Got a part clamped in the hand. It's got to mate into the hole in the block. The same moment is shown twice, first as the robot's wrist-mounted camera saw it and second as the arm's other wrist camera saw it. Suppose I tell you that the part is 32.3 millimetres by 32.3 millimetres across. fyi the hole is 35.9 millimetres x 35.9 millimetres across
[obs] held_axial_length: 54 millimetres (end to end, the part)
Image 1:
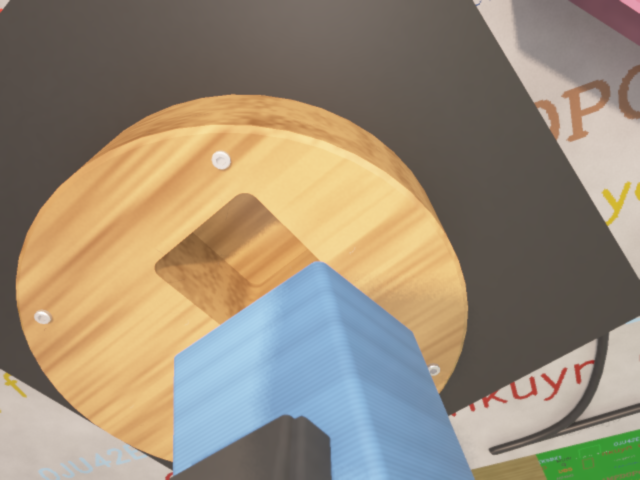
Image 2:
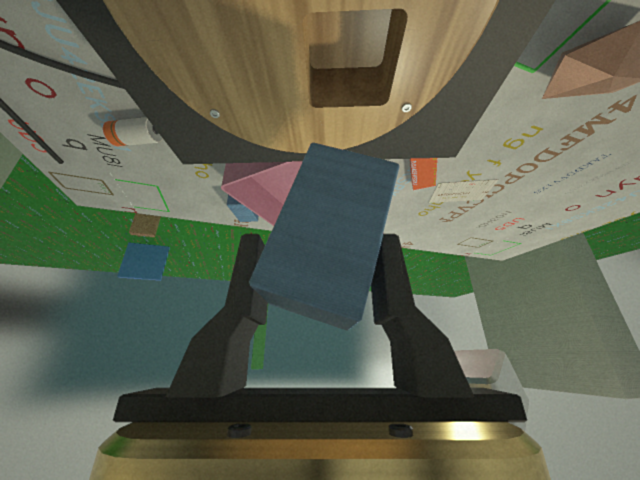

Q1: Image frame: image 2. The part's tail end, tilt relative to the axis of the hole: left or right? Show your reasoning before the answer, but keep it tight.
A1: Leading end at [350, 179]
50 mm back along its center line: [310, 298]
If it were straight, that would be at [357, 305]
The difference has a component of 46.6 px left
At about 3.06 px/mm, that's 46.6 / 3.06 = 15.2 mm
Its tail end leans asin(15.2 / 50) = 18° that way, so its leading end points right
Final answer: left
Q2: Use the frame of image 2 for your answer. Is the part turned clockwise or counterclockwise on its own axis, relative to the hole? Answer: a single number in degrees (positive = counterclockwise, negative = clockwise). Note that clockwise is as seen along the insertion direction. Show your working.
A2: Across its leading end, its midline runs from [314, 170] to [387, 189]
Matched to the hole, that would run from [314, 171] to [387, 188]
So it's rolled about 2° clockwise
Final answer: -2
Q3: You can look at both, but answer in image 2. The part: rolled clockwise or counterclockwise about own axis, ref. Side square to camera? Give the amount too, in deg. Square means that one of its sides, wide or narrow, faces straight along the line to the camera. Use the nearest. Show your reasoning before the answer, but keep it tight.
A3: Across its leading end, its midline runs from [314, 170] to [387, 189]
Square to the camera, that would run from [314, 168] to [386, 191]
So it's rolled about 6° counterclockwise
Final answer: 6° counterclockwise
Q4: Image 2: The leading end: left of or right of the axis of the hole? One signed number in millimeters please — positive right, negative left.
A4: -3.7
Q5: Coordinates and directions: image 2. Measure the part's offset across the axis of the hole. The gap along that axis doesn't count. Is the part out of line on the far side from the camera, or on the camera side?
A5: On the far side from the camera, 19.7 mm.
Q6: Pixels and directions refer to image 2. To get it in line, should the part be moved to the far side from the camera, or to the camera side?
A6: To the camera side, 19.7 mm.
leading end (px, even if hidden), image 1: [300, 342]
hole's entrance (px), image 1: [245, 274]
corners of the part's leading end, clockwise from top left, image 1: [177, 354], [317, 259], [408, 331], [288, 401]
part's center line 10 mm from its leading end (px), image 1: [311, 391]
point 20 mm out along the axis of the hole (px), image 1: [234, 323]
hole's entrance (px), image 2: [351, 66]
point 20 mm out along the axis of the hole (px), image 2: [354, 101]
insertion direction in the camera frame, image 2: [0.00, -0.91, 0.41]
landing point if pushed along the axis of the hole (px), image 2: [345, 110]
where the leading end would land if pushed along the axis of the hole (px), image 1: [304, 234]
